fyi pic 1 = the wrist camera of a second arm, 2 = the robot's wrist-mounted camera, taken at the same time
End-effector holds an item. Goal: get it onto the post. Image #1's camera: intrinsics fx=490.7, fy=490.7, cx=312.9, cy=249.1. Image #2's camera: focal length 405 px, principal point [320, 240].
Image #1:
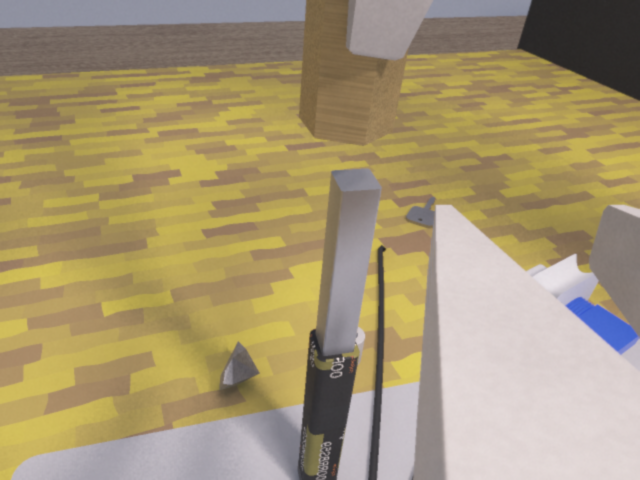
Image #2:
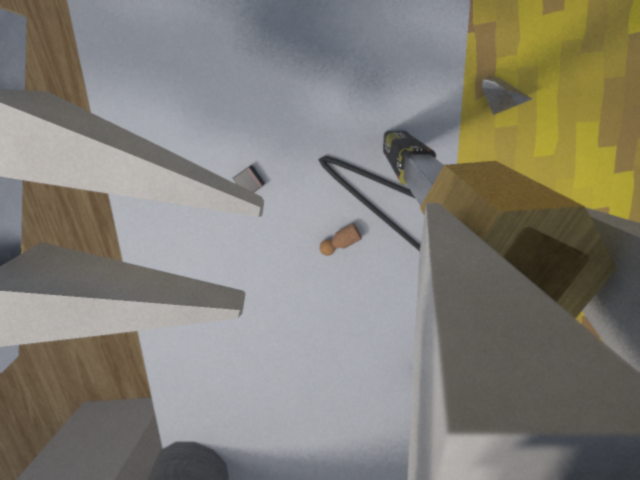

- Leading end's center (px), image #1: [345, 125]
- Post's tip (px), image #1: [355, 179]
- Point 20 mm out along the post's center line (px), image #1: [364, 116]
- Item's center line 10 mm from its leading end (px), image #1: [349, 90]
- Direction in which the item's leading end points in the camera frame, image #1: [-0.08, 0.79, 0.61]
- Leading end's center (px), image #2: [468, 203]
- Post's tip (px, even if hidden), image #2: [451, 206]
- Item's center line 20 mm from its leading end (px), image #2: [491, 227]
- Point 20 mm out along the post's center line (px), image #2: [468, 224]
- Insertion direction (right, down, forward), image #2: [0.07, -0.34, 0.94]
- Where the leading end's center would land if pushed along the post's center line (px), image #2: [453, 189]
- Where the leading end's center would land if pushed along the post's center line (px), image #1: [339, 180]
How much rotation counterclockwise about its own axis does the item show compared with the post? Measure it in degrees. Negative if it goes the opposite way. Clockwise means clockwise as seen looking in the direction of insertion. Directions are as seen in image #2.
-24
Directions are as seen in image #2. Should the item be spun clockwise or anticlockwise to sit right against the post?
anticlockwise
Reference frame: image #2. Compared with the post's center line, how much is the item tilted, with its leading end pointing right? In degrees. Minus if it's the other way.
0
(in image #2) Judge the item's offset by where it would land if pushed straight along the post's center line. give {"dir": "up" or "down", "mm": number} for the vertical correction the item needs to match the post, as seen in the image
{"dir": "down", "mm": 5}
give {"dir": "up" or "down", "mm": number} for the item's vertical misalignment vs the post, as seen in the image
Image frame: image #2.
{"dir": "up", "mm": 5}
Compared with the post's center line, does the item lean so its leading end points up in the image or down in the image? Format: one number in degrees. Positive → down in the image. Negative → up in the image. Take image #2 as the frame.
-1
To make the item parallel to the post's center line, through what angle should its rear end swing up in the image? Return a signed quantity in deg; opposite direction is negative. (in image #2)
1
